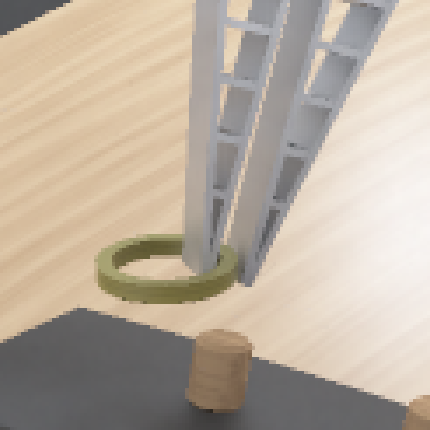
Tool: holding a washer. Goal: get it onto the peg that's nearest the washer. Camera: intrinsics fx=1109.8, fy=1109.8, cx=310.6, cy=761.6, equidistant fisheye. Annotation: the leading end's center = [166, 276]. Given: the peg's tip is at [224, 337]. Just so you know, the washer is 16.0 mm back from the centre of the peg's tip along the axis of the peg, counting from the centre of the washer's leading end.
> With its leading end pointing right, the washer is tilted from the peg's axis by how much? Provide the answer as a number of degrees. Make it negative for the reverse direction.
7

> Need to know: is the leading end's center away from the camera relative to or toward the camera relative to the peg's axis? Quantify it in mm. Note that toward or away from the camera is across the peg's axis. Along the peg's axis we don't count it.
Unclear from this view: probably between 12 mm toward and 1 mm toward. I'd look again from closer, or from another side.

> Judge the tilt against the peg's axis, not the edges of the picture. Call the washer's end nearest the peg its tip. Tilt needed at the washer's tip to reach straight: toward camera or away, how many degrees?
Toward, 7°

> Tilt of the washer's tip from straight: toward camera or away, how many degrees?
Away, 7°

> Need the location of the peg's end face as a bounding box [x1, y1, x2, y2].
[201, 329, 248, 346]

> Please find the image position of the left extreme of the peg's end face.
[201, 334]

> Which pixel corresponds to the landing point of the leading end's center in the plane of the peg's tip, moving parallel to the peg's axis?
[158, 335]

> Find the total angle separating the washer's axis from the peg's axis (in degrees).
10°
